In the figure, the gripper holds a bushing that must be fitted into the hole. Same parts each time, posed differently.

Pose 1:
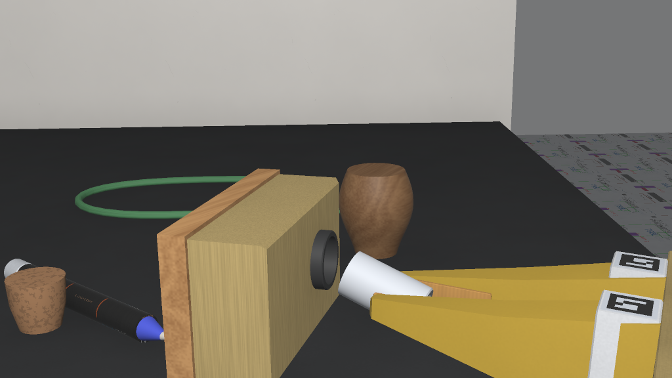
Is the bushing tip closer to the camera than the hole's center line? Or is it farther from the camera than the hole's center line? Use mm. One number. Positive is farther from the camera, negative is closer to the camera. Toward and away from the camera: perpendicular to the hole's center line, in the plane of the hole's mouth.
-4.2

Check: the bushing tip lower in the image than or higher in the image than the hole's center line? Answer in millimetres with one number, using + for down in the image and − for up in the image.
+3.8

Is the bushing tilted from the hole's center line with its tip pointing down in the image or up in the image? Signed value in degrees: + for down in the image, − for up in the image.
-22
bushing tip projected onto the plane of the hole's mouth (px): (326, 270)

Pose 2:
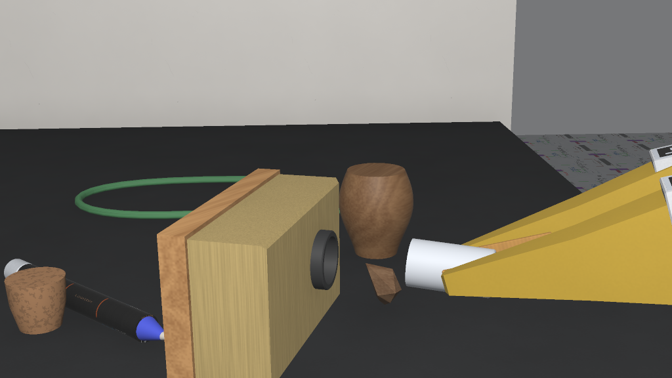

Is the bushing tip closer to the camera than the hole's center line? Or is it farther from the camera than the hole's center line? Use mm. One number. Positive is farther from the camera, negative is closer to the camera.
-1.9

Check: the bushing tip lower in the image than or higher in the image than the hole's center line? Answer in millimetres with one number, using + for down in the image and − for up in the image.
-1.7

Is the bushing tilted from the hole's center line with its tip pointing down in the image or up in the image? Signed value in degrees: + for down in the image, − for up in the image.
-3
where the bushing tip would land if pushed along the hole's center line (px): (329, 255)

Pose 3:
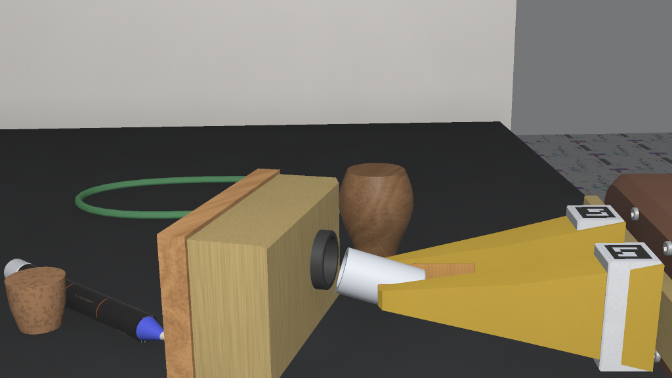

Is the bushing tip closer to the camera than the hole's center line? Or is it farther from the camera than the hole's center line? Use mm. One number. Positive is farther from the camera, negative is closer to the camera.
-1.4

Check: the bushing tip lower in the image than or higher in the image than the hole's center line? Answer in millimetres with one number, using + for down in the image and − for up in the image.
+3.1

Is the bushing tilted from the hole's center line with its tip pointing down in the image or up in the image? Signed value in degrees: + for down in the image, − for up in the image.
-11
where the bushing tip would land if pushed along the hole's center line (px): (329, 268)

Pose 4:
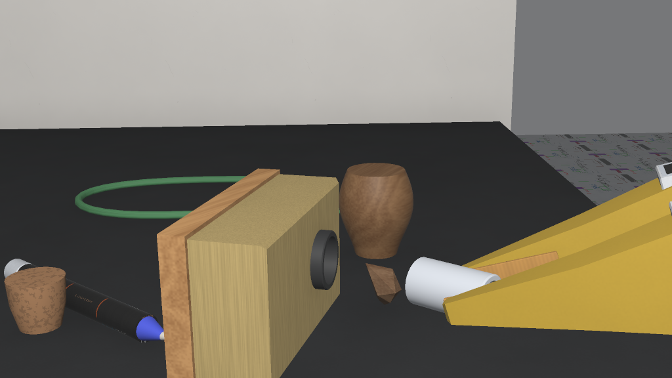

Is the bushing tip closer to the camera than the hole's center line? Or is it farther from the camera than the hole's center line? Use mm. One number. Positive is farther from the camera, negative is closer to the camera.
-0.5

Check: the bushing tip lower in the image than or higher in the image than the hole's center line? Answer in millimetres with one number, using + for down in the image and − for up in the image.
+4.3

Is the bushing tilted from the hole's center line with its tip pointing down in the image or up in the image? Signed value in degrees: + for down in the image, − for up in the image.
-8
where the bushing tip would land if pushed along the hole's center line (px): (329, 272)

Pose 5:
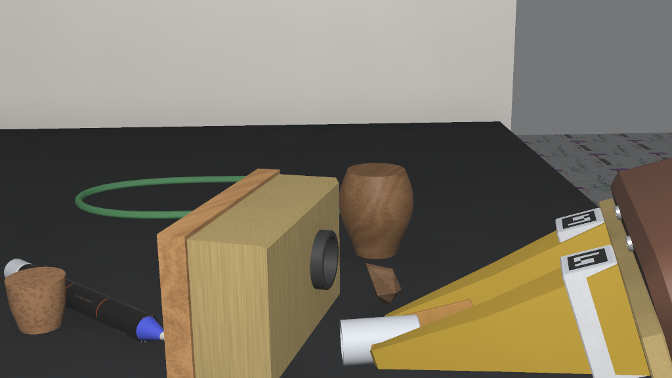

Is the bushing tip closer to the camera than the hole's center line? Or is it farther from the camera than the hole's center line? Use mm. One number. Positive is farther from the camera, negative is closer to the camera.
+14.1

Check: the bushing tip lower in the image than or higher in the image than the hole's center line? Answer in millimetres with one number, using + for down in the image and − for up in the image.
+29.2

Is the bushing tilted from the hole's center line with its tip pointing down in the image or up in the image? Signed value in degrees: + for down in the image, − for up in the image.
+10
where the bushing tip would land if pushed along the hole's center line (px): (332, 341)

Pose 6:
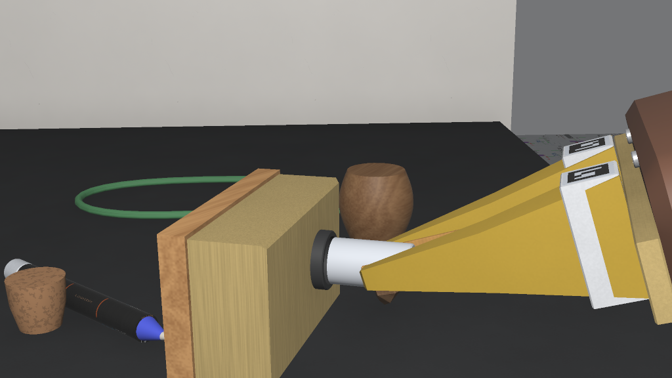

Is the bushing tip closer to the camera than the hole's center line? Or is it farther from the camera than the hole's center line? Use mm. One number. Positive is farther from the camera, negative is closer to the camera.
0.0

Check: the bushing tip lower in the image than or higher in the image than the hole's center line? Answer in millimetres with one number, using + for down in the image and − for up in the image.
0.0

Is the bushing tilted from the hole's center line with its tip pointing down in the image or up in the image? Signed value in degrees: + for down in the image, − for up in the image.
0
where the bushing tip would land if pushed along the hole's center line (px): (330, 260)

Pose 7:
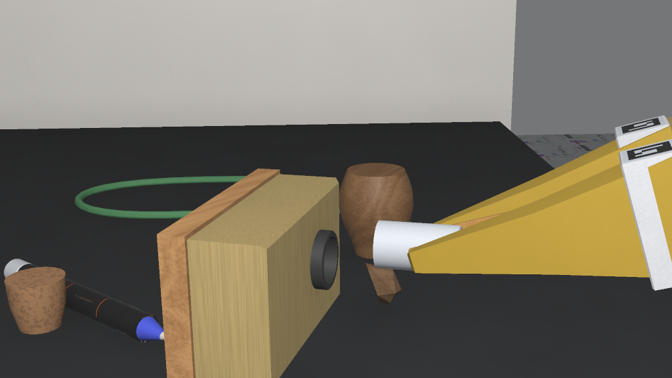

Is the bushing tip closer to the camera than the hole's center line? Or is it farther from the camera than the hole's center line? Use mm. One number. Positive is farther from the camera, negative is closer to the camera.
-3.0

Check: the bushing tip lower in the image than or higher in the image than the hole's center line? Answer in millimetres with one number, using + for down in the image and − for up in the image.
-7.1

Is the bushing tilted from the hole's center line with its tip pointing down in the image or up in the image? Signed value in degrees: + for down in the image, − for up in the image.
+1
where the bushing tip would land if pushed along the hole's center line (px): (330, 240)

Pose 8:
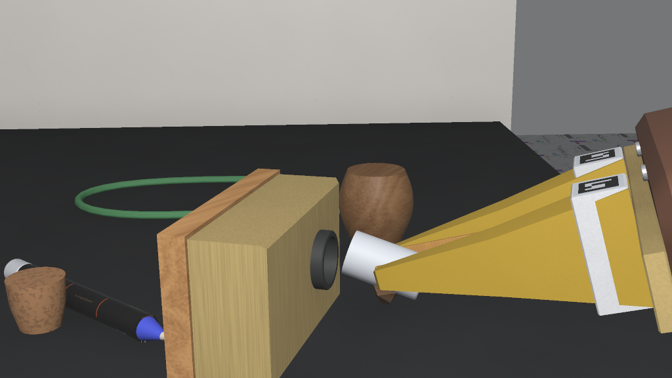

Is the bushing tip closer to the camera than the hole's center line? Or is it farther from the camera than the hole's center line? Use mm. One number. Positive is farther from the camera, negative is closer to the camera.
+8.8

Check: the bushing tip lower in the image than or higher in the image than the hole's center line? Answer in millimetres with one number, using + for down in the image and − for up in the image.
-3.6

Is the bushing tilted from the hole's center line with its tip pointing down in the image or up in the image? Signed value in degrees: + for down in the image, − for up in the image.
-15
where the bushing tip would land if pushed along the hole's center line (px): (338, 250)
